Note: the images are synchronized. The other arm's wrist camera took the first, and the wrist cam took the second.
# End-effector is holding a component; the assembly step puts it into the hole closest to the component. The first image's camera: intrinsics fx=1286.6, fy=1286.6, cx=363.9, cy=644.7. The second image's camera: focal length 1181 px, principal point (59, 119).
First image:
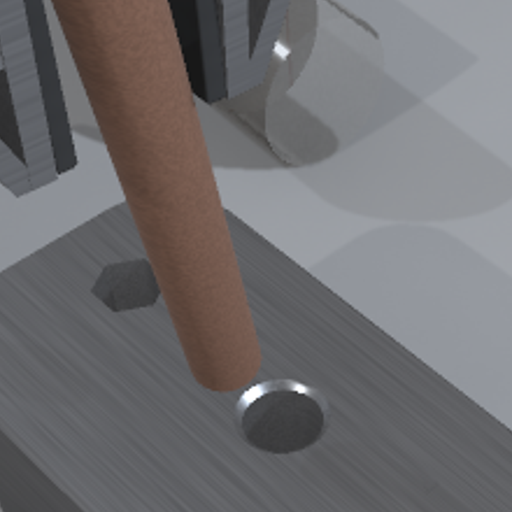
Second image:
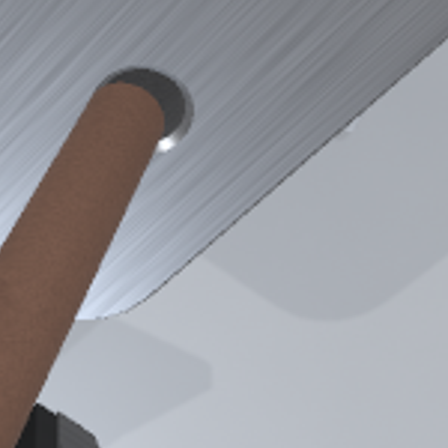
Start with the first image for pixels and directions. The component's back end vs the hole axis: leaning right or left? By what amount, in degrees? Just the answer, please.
Left, 4 degrees
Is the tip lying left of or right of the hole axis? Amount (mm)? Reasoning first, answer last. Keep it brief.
Tip at (225, 359), hole at (282, 415)
Gap along the axis ≈ 9.4 mm
Pushed straight in, it lands at (234, 421)
Its miss has a component of 47.9 px left
Scale that way ≈ 9.39 px/mm
Offset = 47.9 / 9.39 = 5.1 mm
Answer: Left, 5.1 mm
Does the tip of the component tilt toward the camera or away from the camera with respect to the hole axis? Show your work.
If it were straight, the component would be seen about 44° from end-on
It's seen about 31° from end-on
Its back end leans 44 - 31 = 13° toward the camera, so its tip points away from the camera
Answer: Away
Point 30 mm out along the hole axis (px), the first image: (258, 184)
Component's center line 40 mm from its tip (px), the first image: (132, 70)
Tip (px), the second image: (125, 118)
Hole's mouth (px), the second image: (141, 111)
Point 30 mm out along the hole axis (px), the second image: (136, 310)
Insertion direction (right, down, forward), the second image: [0.07, -0.52, 0.85]
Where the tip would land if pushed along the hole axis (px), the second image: (127, 68)
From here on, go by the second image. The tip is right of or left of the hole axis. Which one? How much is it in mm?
Left, 1.5 mm
